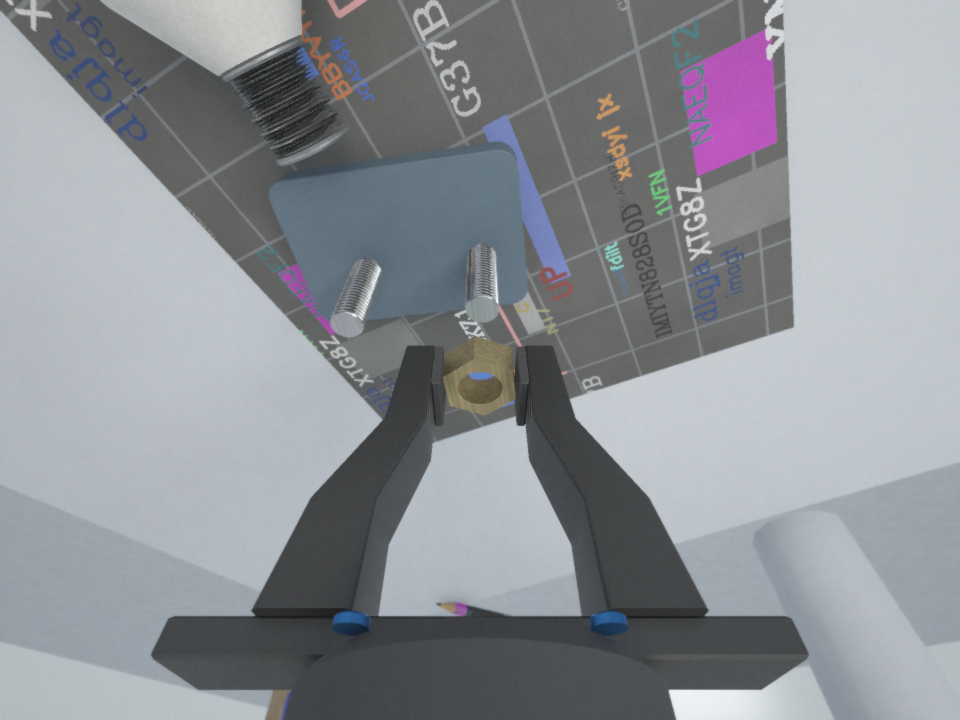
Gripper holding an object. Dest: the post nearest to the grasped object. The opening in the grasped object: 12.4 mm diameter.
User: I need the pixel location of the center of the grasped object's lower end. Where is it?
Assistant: (480, 364)

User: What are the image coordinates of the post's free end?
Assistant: (482, 310)

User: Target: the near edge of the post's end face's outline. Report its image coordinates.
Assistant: (482, 295)

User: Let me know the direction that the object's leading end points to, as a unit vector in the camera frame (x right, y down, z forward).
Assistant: [0.00, -0.65, 0.76]

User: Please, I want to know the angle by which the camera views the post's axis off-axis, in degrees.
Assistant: 34°

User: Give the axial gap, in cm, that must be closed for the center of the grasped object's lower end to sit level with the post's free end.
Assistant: 2.99 cm

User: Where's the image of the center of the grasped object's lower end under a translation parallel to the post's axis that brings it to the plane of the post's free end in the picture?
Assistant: (480, 307)

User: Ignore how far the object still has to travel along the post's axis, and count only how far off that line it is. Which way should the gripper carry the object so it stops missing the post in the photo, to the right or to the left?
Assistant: It should carry it to the right.

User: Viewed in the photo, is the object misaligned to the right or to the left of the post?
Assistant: Left

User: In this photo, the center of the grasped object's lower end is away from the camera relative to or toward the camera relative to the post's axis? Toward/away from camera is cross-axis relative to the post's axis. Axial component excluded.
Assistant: Toward

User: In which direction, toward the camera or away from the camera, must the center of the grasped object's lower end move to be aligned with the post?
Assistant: Away
